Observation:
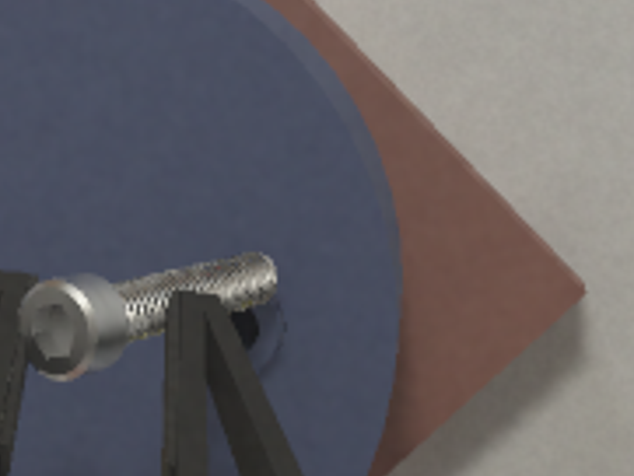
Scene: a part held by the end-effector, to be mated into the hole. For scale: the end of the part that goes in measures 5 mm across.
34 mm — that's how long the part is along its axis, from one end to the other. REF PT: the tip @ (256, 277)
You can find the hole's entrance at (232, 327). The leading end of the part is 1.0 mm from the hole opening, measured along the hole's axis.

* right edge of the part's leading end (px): (279, 279)
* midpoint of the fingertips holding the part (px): (102, 304)
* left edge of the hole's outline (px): (205, 326)
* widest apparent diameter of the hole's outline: 56 px
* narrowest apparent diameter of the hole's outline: 52 px
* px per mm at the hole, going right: 10.3
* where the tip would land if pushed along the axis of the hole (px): (257, 275)

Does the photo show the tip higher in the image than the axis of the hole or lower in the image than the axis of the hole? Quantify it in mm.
5 mm higher

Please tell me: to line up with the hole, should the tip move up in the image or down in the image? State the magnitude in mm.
5 mm down

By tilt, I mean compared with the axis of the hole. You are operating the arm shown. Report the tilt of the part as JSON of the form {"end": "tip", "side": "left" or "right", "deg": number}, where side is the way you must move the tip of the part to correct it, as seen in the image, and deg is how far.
{"end": "tip", "side": "left", "deg": 22}

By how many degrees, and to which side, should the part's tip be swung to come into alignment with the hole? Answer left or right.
22 degrees, left
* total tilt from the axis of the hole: 22°
